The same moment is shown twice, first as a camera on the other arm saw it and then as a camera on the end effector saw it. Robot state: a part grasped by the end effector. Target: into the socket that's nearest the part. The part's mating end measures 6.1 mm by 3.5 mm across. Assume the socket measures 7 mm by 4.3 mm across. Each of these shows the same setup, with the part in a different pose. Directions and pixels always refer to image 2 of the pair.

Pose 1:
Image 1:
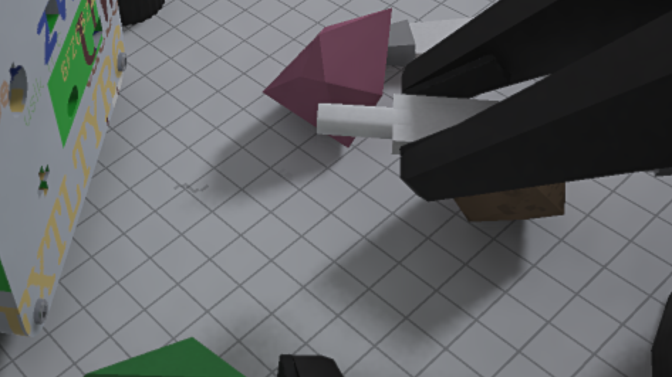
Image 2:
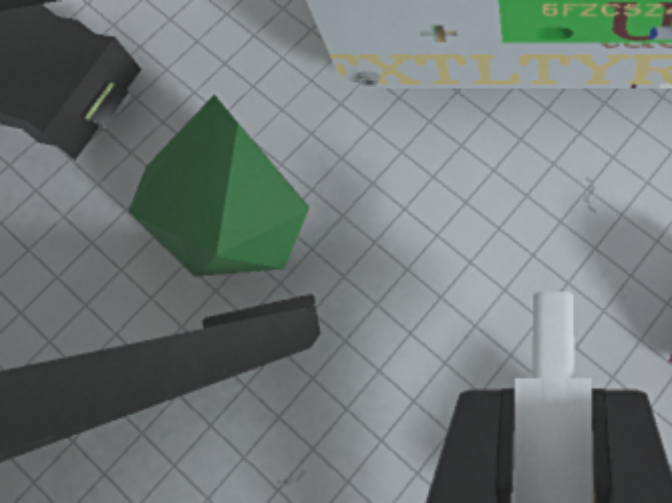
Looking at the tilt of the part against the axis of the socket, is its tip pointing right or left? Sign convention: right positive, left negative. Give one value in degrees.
0

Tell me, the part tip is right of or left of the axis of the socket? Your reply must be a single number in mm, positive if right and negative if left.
0.0

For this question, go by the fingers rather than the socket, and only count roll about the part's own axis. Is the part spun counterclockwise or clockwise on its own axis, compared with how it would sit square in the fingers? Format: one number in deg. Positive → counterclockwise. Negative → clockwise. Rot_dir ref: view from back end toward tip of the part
0

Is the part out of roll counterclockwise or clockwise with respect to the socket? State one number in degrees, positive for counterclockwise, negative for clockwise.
0

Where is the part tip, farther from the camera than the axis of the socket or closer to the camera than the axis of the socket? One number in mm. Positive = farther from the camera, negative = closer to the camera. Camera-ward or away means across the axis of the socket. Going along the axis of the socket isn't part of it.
0.0

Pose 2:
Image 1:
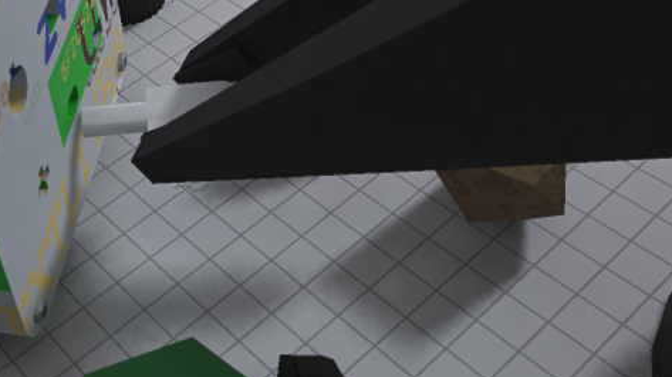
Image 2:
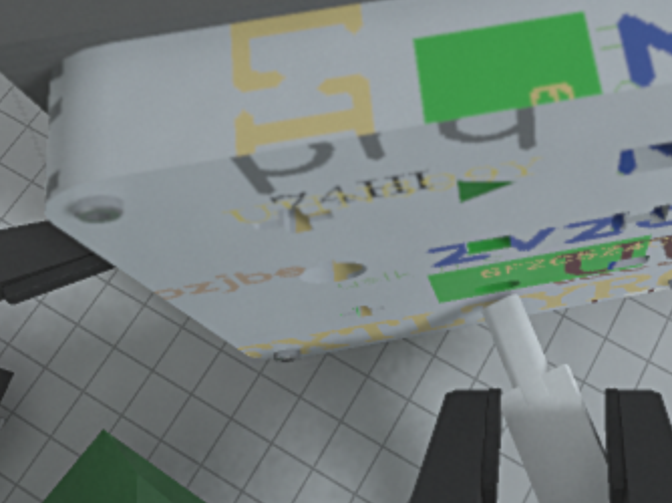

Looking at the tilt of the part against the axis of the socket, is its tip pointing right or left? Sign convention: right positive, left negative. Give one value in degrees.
-13

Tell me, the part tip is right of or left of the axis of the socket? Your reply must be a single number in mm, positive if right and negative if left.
0.0

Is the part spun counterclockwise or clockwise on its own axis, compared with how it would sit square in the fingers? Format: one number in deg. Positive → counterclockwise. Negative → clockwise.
13

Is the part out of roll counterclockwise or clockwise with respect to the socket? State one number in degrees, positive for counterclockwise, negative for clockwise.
13

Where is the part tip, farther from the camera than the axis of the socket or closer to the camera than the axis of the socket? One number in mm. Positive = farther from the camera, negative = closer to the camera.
5.6
